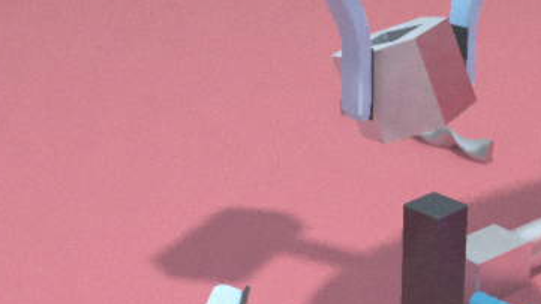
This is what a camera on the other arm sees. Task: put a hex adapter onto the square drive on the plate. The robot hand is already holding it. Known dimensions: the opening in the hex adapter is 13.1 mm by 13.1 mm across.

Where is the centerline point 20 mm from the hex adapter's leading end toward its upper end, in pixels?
(393, 46)
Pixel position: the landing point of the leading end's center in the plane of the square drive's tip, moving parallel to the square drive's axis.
(417, 210)
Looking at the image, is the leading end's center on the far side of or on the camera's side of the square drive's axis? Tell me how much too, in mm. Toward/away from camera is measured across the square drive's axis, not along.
camera's side, 3.7 mm
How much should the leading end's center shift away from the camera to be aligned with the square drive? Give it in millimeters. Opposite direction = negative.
+3.7
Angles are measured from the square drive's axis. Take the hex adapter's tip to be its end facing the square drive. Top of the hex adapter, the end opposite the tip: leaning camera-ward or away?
Away
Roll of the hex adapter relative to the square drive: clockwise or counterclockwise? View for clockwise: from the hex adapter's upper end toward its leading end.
counterclockwise
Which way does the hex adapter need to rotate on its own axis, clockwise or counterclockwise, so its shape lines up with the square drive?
clockwise
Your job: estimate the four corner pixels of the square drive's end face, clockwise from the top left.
(401, 204), (433, 191), (469, 205), (437, 219)
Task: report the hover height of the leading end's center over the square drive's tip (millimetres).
24.9 mm
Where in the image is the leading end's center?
(419, 120)
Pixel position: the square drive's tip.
(435, 204)
